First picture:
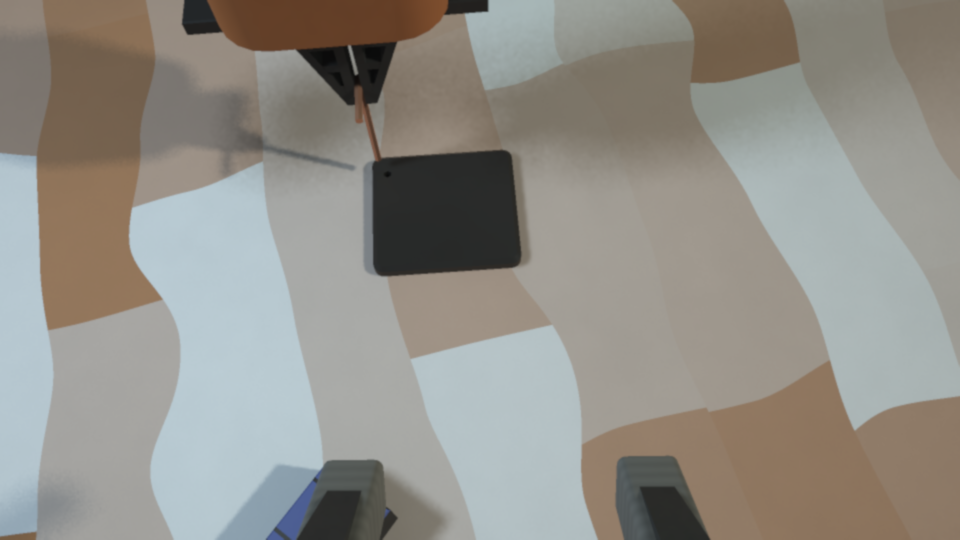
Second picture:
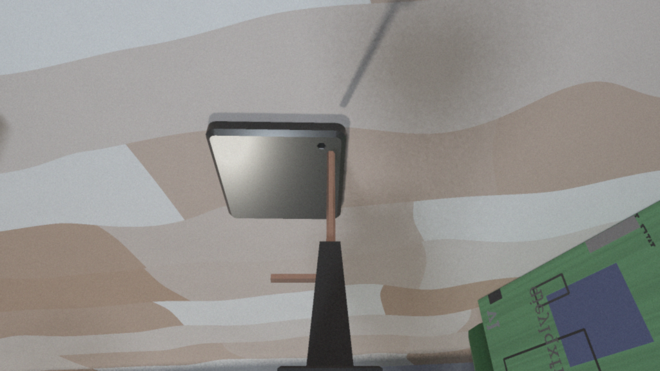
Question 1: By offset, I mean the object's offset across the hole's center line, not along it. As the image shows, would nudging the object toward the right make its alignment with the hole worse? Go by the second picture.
Yes
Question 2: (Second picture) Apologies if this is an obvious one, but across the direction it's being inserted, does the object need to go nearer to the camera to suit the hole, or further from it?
further
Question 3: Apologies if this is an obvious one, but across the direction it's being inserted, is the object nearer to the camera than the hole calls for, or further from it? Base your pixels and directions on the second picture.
nearer
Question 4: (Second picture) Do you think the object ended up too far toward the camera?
Yes
